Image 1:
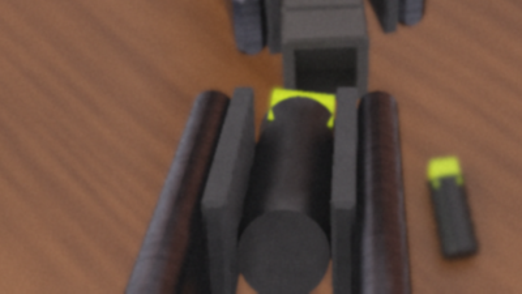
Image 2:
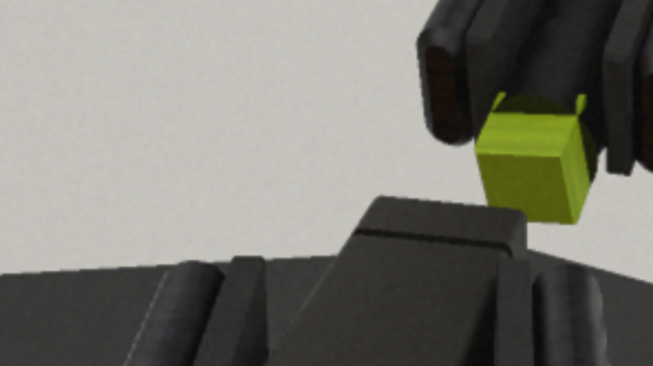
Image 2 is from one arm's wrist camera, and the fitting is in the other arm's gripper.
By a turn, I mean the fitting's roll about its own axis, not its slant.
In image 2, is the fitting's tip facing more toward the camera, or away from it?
toward
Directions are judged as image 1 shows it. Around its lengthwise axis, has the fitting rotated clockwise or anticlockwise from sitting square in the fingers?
clockwise
